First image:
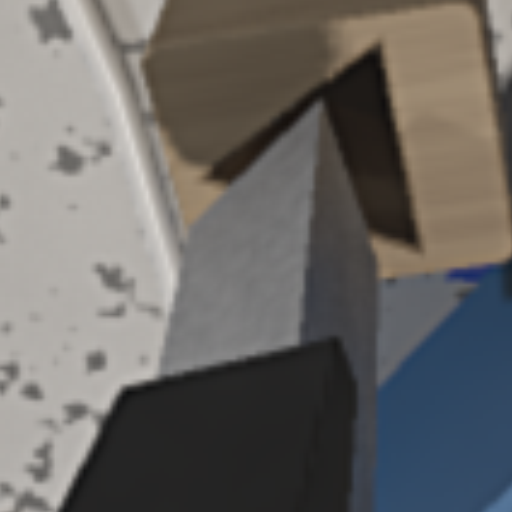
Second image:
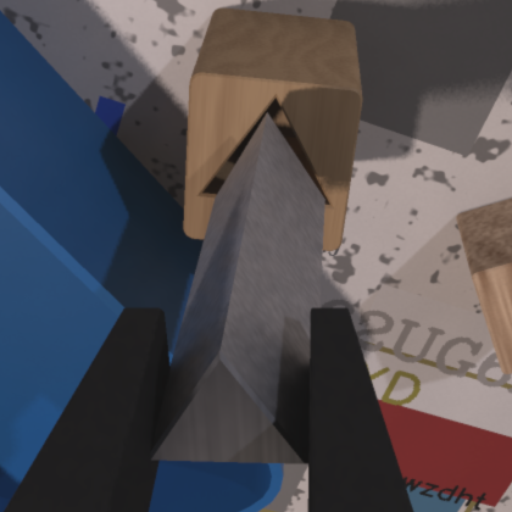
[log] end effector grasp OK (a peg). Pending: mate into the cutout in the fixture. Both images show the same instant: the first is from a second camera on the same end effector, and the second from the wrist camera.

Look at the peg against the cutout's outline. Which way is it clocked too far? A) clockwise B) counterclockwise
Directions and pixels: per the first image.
B
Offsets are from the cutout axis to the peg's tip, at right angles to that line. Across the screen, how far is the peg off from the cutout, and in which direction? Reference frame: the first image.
3.3 mm to the left
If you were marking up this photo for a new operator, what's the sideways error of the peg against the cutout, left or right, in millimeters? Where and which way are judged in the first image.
Left, 3.3 mm
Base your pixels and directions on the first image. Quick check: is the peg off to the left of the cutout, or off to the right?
It's off to the left.
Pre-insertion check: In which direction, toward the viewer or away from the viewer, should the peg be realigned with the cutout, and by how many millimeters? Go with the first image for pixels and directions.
Toward the viewer, 1.0 mm
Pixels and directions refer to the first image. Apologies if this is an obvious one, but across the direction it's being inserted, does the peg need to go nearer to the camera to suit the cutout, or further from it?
nearer
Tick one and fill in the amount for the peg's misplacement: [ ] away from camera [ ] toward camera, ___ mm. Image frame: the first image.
Away from camera, 1.0 mm
